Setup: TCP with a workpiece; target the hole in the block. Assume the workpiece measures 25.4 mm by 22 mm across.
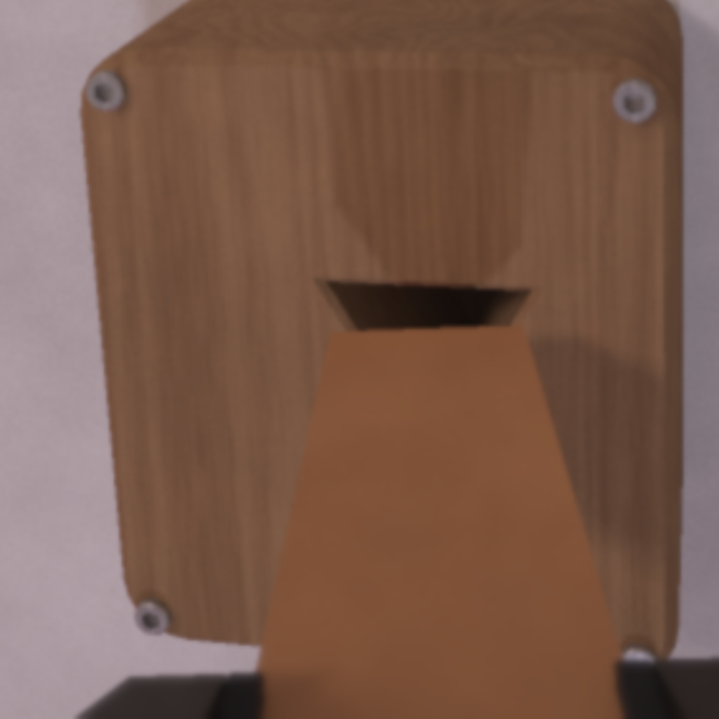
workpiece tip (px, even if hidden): [428, 381]
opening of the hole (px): [428, 344]
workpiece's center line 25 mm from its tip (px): [430, 444]
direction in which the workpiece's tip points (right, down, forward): [0.01, -0.01, 1.00]
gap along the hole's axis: 10.2 mm
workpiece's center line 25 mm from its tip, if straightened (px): [389, 485]
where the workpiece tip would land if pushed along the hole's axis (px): [441, 346]
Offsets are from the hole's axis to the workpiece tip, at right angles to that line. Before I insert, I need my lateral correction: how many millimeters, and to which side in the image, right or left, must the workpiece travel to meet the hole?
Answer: 1.8 mm, left
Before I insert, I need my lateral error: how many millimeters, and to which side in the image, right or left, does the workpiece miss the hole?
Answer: 1.8 mm, right
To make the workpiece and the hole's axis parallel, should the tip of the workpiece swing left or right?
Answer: right
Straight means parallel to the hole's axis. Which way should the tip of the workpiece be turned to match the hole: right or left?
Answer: Right
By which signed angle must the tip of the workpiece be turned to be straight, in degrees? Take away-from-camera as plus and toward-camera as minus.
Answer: -15°
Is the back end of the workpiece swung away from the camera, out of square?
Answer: No
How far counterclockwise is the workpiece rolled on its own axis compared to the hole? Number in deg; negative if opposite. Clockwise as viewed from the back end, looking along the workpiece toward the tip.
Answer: 1
